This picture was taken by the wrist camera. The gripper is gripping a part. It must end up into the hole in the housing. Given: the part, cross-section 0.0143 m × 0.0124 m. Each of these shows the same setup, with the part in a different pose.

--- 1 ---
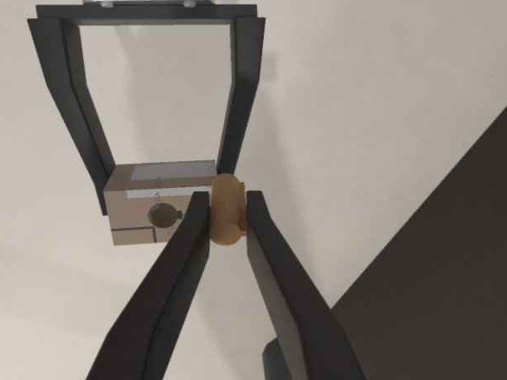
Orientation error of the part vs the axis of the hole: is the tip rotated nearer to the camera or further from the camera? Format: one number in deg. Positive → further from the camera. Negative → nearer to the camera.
-8
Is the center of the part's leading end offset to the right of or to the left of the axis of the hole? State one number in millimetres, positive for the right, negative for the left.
28
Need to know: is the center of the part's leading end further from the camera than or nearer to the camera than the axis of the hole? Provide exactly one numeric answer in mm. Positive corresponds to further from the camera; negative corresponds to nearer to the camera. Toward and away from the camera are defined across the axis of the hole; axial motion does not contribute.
-18
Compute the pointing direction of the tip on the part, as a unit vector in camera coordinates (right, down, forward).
[-0.03, -0.55, 0.83]

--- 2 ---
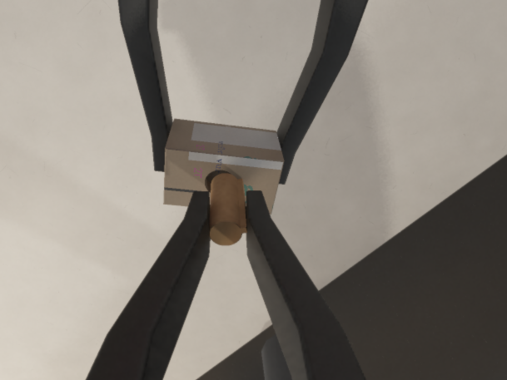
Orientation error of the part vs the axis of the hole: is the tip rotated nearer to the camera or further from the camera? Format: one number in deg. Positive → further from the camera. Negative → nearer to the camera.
0
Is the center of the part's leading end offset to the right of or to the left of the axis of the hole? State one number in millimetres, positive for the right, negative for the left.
2
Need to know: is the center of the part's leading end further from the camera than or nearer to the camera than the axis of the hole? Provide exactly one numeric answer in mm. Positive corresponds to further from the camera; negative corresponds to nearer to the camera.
1
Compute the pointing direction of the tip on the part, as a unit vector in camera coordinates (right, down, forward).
[-0.05, -0.55, 0.83]

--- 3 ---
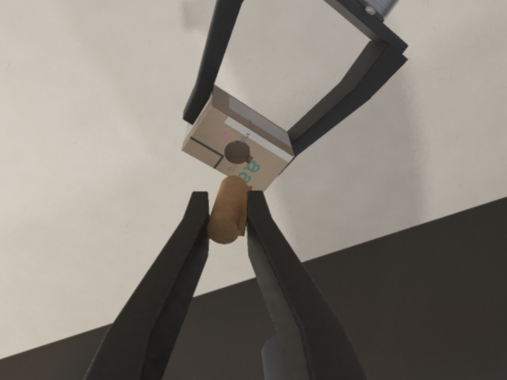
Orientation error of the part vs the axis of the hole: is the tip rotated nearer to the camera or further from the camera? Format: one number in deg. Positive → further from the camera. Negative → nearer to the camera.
4
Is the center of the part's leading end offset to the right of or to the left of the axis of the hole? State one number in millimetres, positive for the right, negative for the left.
-2
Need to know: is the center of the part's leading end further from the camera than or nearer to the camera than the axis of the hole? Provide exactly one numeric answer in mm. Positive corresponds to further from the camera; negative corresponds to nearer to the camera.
2
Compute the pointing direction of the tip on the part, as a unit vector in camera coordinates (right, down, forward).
[0.11, -0.49, 0.87]

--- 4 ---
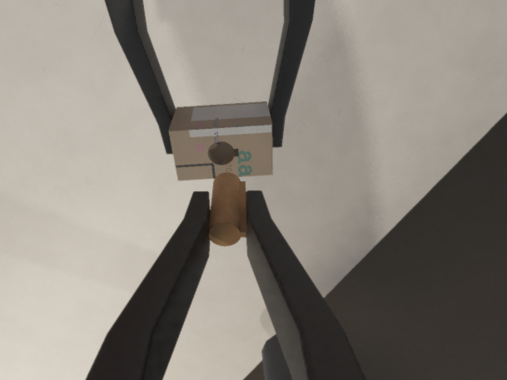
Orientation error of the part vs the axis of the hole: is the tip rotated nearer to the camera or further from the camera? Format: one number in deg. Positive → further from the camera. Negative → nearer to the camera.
-2
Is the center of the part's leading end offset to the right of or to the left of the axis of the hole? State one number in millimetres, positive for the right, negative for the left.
3
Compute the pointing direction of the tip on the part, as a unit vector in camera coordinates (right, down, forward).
[-0.01, -0.58, 0.82]

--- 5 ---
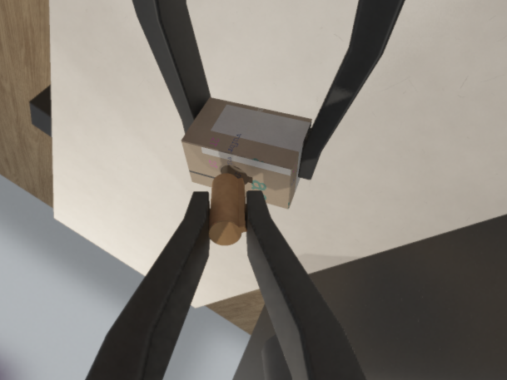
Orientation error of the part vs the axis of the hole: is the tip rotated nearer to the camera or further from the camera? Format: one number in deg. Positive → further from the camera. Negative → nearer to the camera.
27
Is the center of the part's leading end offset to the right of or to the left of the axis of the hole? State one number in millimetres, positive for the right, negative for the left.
-2
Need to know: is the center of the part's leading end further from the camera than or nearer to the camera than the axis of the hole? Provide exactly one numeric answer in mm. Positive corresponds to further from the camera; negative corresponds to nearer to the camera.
1
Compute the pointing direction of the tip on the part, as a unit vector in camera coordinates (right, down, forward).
[-0.03, -0.55, 0.83]

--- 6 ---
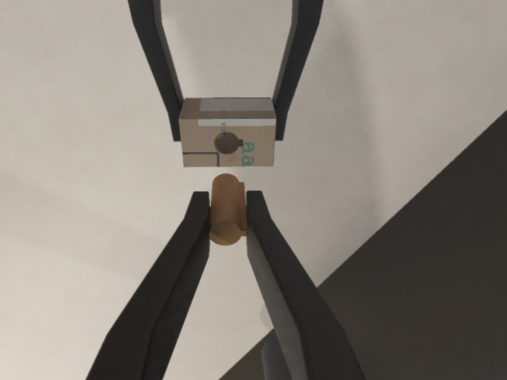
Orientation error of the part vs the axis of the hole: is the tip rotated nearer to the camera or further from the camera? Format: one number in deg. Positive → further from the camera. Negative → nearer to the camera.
0
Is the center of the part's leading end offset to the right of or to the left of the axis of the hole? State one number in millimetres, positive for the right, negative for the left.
0
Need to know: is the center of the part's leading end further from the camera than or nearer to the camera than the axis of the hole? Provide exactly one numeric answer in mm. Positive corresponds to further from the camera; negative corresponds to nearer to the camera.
0
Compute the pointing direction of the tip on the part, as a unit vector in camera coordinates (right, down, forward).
[-0.03, -0.55, 0.83]

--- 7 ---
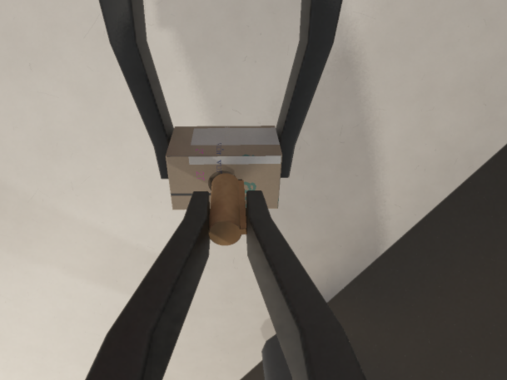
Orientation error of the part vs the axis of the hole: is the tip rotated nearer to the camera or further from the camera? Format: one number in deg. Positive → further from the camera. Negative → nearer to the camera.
0
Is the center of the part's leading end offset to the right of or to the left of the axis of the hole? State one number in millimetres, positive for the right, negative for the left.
1
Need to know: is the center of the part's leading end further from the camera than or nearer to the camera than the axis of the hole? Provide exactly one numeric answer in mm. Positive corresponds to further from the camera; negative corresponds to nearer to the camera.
-2
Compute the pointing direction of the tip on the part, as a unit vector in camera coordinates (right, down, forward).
[-0.03, -0.55, 0.83]

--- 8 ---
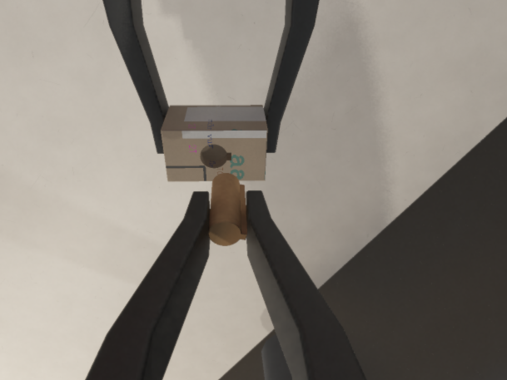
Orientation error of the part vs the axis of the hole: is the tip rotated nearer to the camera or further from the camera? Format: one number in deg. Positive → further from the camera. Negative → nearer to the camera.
0
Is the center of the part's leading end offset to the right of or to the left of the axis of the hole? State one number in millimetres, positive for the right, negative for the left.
6
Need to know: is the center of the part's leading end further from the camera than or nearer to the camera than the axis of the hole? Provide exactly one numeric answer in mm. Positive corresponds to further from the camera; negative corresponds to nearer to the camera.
0
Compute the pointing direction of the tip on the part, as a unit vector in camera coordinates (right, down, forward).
[-0.03, -0.56, 0.83]
